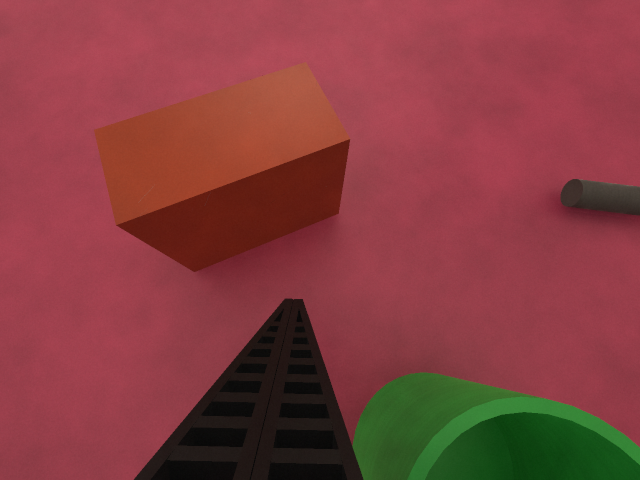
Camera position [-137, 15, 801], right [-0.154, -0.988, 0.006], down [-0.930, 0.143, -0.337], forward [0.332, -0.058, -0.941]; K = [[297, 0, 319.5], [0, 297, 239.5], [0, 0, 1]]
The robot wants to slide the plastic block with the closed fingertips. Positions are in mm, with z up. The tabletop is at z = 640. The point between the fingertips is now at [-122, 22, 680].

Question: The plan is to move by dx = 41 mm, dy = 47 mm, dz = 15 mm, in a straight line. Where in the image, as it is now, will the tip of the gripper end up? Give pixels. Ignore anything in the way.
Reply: [157, 214]

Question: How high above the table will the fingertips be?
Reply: 56 mm

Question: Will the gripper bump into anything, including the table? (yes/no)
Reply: yes

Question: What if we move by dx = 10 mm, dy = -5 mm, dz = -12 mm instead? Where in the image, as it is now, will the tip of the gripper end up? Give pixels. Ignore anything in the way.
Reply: [304, 288]

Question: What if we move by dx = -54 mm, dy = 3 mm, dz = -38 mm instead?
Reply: [309, 437]
